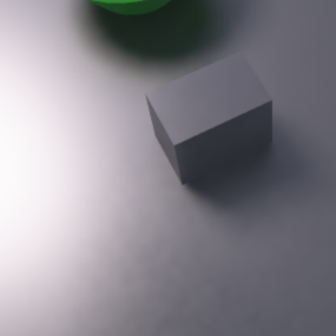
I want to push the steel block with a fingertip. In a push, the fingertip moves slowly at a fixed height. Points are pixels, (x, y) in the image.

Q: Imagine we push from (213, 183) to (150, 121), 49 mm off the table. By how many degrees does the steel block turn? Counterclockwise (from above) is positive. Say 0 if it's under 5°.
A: -37
